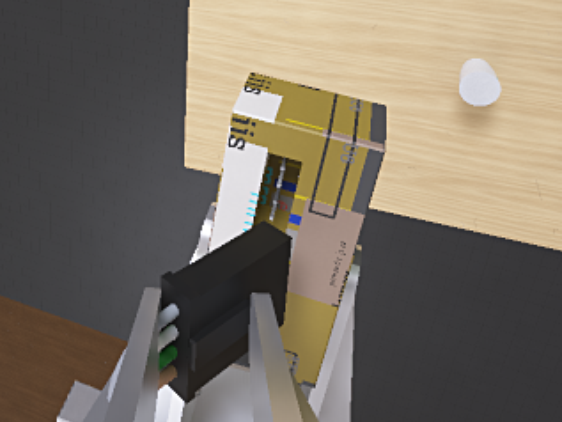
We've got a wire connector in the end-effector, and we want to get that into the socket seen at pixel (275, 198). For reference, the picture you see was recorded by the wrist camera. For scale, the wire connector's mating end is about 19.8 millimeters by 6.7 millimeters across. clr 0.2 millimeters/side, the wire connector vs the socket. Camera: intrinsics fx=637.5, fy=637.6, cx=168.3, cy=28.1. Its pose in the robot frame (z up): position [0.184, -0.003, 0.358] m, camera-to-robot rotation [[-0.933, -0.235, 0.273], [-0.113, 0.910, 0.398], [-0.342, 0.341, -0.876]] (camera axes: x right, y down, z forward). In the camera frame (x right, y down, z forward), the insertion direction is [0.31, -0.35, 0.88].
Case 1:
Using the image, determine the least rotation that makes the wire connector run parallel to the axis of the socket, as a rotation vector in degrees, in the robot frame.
[1, -31, 0]
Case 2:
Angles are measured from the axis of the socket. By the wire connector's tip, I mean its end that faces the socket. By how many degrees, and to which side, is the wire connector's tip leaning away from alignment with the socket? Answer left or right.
31 degrees, right
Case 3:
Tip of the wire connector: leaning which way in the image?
Right
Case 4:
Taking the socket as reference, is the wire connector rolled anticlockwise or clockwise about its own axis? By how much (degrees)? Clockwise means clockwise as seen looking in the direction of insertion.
7° anticlockwise
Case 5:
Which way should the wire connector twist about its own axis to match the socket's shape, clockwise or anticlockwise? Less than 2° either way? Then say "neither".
clockwise
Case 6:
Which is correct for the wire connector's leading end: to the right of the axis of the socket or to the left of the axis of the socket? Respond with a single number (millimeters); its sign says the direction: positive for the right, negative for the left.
3.4
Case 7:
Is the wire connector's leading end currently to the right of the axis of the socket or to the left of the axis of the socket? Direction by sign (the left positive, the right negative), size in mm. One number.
-3.4
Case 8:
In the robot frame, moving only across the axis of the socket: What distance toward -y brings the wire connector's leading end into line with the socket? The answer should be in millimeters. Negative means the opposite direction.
8.2
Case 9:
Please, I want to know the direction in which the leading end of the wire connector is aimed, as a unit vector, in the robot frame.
[-0.48, -0.02, -0.88]
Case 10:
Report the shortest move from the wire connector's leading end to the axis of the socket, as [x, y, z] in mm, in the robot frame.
[3.2, -8.2, 0.1]
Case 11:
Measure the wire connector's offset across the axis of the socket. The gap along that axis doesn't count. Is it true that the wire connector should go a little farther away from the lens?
No
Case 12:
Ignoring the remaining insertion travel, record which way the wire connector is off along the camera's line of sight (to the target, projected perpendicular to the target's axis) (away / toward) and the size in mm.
Away, 8.1 mm
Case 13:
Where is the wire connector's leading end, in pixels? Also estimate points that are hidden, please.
(274, 271)
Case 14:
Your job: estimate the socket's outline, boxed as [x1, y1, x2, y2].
[250, 152, 302, 242]
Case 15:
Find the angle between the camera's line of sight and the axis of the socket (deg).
36
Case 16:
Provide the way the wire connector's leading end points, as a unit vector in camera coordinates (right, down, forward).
[0.75, -0.20, 0.63]
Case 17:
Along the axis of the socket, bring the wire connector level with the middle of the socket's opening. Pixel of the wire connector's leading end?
(283, 234)
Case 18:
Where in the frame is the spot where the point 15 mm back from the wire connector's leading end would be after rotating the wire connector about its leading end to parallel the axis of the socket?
(260, 332)
